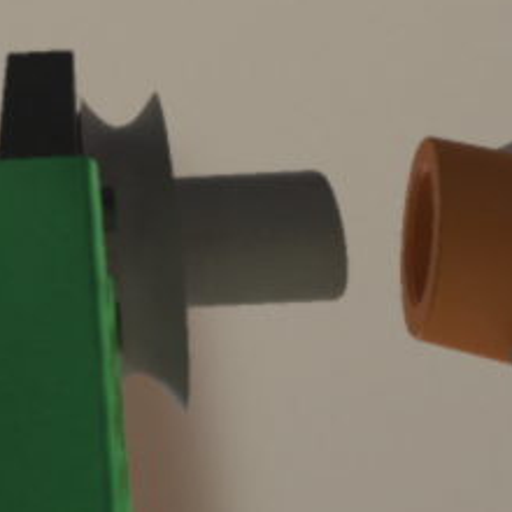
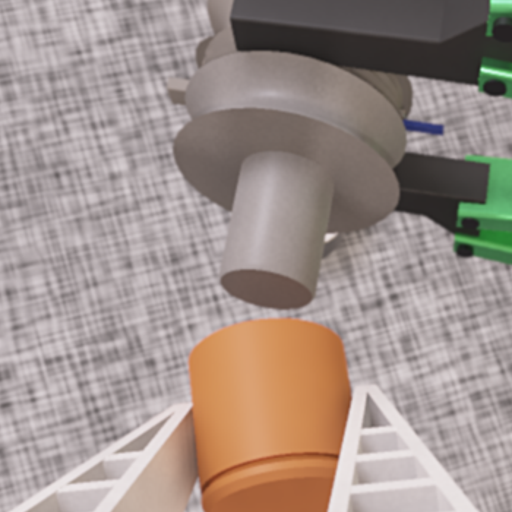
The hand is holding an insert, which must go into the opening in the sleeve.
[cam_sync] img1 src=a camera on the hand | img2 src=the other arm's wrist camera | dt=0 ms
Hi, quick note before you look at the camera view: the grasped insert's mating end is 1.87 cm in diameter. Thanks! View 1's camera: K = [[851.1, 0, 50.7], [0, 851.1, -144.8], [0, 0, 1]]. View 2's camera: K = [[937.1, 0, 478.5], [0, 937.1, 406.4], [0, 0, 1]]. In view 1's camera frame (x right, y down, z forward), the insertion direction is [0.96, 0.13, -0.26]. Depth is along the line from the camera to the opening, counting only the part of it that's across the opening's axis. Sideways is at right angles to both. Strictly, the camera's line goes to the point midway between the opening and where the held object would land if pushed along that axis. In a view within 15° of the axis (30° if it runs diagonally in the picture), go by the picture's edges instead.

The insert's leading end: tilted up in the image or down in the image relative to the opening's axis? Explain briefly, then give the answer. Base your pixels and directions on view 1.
Leading end at (328, 233)
30 mm back along its center line: (137, 242)
If it were straight, that would be at (140, 188)
The difference has a component of 52.1 px down in the image
At about 6.66 px/mm, that's 52.1 / 6.66 = 7.8 mm
Its back end leans asin(7.8 / 30) = 15° that way, so its leading end points up in the image
So: up
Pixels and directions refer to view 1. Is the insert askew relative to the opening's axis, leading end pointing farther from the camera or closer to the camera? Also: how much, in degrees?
9 deg farther
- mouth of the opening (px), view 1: (418, 233)
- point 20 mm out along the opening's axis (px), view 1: (284, 202)
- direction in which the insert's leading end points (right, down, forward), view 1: [1.00, -0.06, -0.02]
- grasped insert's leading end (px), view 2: (266, 290)
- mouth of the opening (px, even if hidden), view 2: (267, 355)
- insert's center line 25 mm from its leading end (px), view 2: (287, 179)
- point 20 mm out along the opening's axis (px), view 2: (256, 267)
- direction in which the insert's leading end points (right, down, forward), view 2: [-0.10, 0.94, -0.32]
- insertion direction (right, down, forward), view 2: [0.20, 0.90, -0.38]
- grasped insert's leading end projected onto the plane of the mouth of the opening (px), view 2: (274, 348)
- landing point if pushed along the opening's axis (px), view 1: (416, 253)
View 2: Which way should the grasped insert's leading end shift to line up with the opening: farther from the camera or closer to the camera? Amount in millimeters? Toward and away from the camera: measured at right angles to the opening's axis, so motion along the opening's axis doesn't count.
2.6 mm farther
